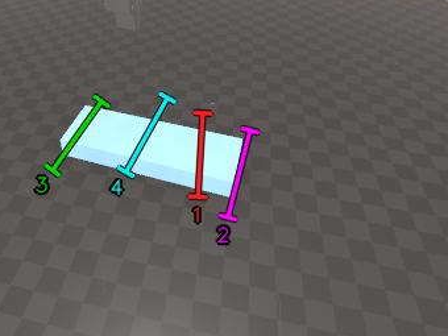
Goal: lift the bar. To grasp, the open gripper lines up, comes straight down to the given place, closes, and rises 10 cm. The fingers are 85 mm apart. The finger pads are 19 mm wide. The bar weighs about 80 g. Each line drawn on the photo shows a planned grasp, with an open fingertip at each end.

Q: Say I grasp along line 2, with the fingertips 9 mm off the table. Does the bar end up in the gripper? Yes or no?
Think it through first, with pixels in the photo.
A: Open fingertips: [228, 217] and [250, 130]
Way in: clear.
The fingers overlap it by 6 mm from their tips.
Width at the pads: 42 mm
Once gripped, the pads press on it head-on.
Weight: about 80 g
Center of mass: [151, 146], 63 mm horizontally from the middle of where it's gripped
The pads can hold that.
Answer: Yes
